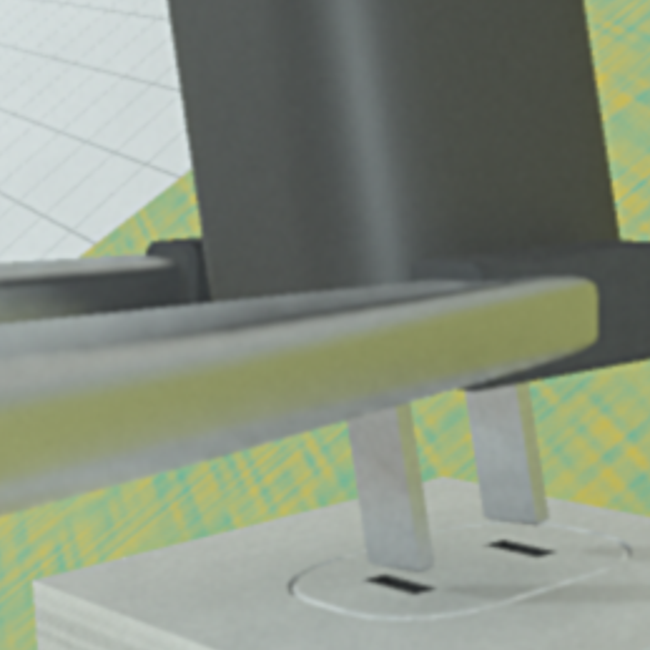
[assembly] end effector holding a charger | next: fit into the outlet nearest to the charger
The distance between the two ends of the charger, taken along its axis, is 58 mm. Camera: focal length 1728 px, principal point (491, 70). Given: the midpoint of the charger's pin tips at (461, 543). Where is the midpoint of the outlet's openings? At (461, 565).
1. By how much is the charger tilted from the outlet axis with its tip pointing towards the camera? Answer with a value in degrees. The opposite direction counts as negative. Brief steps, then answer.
If it were straight, the charger would be seen about 76° from end-on
It's seen about 76° from end-on
Its tail end leans 76 - 76 = 0°
Answer: 0
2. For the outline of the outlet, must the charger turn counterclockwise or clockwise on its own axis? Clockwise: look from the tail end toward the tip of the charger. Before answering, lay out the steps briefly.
Across its tip, its midline runs from (394, 570) to (523, 519)
Matched to the outlet, that would run from (390, 569) to (526, 519)
So it's rolled about 4° counterclockwise
Answer: Clockwise
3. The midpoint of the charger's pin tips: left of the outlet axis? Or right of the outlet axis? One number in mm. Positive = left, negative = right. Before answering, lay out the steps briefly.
Tip at (461, 543), outlet at (461, 565)
Gap along the axis ≈ 2.5 mm
Pushed straight in, it lands at (463, 575)
Its miss has a component of 1.1 px right
Scale that way ≈ 12.34 px/mm
Offset = 1.1 / 12.34 = 0.1 mm
Answer: -0.1
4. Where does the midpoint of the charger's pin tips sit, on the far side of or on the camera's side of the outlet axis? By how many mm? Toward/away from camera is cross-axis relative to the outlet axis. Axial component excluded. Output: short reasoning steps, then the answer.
Tip at (461, 543), outlet at (461, 565)
Gap along the axis ≈ 2.5 mm
Pushed straight in, it lands at (463, 575)
Its miss has a component of 9.3 px towards the camera
Scale that way ≈ 3.34 px/mm
Offset = 9.3 / 3.34 = 2.8 mm
Answer: 2.8 mm to the camera's side
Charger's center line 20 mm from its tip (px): (423, 297)
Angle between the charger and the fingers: 85°
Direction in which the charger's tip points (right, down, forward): [0.15, 0.99, -0.01]
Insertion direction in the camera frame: [0.07, 1.00, -0.02]
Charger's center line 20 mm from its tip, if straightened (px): (442, 295)
